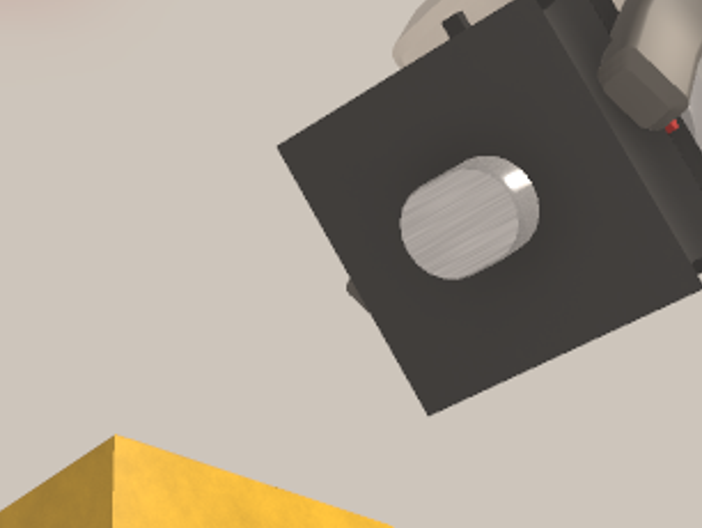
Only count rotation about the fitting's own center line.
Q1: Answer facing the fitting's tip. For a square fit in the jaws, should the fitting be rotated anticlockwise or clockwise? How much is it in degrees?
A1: 10° anticlockwise
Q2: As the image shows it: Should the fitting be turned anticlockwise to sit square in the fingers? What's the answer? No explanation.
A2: Yes
